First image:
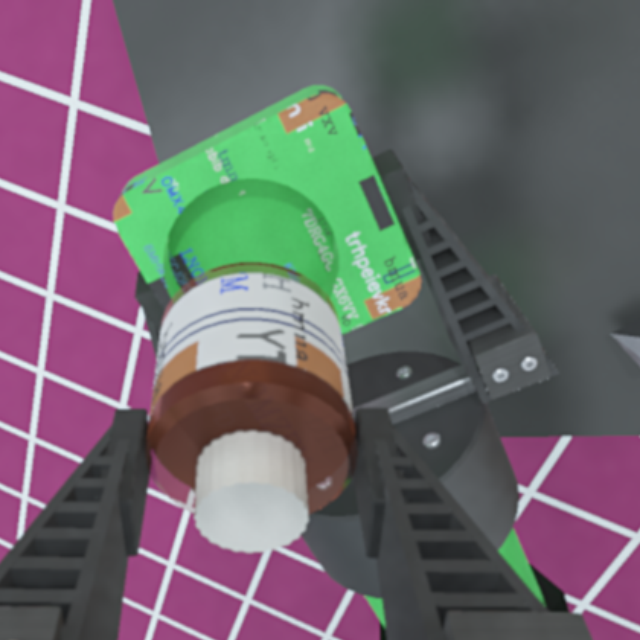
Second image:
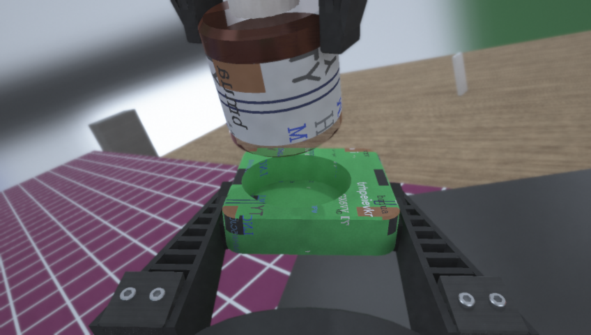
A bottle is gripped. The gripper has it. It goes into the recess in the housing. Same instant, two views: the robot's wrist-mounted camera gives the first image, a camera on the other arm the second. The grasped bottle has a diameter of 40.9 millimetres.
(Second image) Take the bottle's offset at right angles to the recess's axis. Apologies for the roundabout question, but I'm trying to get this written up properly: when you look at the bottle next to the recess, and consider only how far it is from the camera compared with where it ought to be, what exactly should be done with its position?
Move it farther from the camera
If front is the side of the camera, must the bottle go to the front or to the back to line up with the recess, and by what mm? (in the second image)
To the back, 6 mm.
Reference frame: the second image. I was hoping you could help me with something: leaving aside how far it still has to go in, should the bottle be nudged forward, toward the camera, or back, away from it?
back
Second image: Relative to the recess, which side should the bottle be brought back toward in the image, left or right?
Right
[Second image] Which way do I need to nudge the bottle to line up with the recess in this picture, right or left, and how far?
Right, 3 mm
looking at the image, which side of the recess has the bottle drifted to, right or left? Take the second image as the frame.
left
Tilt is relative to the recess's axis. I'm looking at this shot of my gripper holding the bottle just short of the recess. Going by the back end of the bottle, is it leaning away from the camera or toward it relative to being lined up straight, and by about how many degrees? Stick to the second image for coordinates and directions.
Toward the camera, 13°
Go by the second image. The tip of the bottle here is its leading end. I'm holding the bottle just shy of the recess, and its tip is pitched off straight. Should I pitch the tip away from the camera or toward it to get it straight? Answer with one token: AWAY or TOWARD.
TOWARD
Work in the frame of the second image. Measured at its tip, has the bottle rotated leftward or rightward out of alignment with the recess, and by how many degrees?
Rightward, 7°
